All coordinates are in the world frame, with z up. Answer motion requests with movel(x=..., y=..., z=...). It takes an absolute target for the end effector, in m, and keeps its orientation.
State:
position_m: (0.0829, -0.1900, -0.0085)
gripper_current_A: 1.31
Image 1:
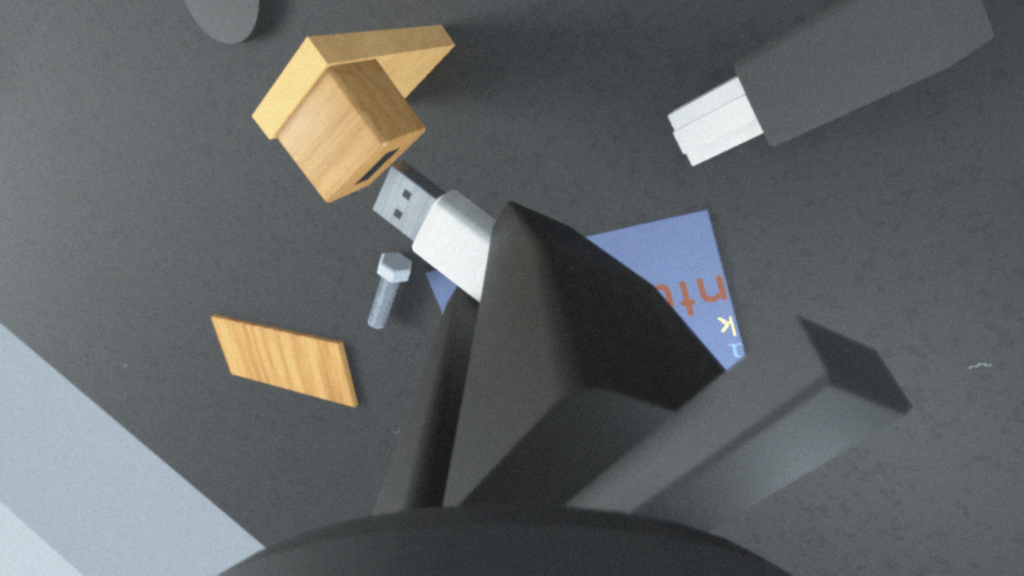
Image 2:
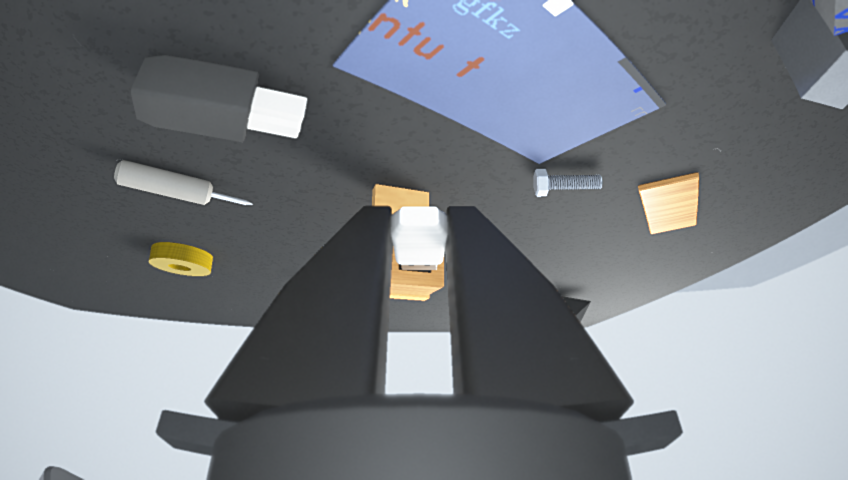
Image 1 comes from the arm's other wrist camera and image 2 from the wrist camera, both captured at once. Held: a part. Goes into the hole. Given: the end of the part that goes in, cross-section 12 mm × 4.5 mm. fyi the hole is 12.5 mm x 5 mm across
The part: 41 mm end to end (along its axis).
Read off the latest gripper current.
1.31 A
